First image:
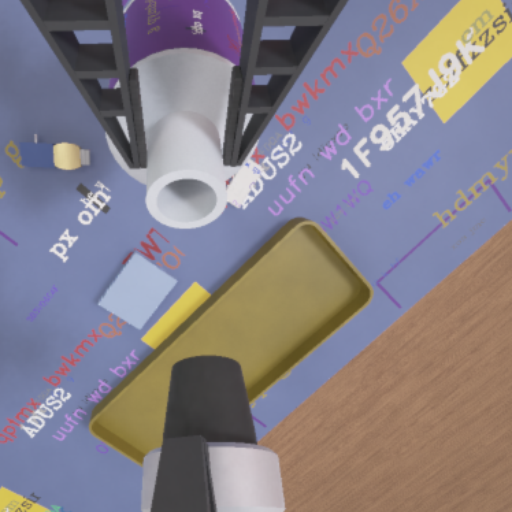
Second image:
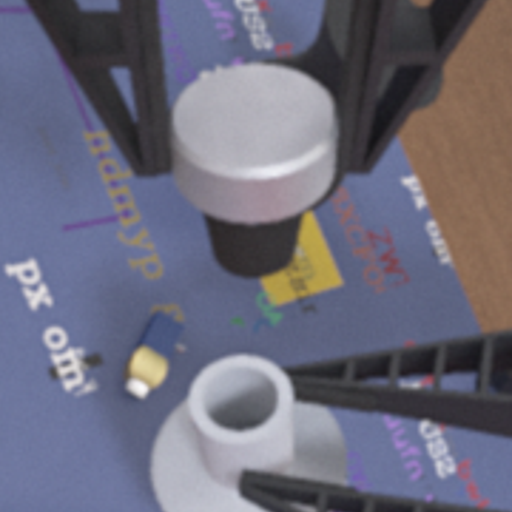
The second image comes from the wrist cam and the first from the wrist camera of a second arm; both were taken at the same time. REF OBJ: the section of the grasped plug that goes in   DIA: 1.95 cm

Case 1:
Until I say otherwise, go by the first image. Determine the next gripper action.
Swing the grasped plug's rear end 3° to the far side, pivoting on its tip. Shift the grasped plug 2.8 mm left and 7.4 mm to the far side. Then guide it straight in.
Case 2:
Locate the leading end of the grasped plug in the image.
[206, 369]
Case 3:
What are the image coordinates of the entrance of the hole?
[186, 201]
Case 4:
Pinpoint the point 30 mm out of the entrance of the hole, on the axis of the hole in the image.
[190, 277]
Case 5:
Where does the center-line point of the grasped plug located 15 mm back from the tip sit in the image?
[209, 436]
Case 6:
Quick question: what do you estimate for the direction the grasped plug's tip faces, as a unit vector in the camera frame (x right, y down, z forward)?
[-0.01, -0.84, 0.55]
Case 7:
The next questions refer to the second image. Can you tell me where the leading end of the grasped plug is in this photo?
[254, 246]
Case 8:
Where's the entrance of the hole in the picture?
[240, 398]
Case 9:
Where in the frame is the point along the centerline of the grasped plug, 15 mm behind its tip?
[253, 185]
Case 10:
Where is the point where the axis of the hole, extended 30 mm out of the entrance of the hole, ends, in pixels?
[231, 328]
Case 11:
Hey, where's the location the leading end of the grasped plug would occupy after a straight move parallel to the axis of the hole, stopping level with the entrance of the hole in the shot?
[266, 410]
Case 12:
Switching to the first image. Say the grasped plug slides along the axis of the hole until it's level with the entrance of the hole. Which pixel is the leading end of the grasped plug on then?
[194, 184]
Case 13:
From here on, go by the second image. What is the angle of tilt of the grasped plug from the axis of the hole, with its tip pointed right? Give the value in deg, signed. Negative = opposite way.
-3
